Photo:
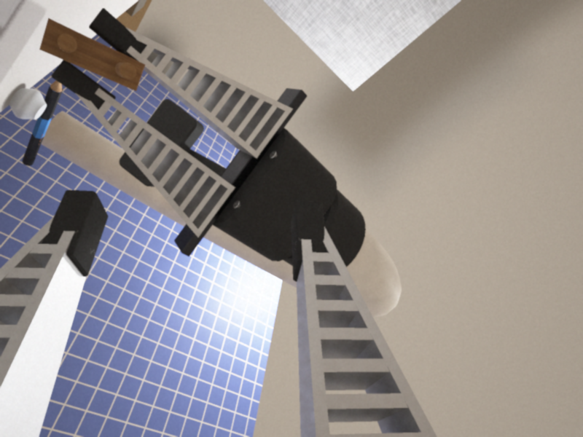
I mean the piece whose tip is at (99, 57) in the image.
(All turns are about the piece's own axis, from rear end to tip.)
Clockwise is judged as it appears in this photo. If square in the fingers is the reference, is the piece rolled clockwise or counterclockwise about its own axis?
counterclockwise
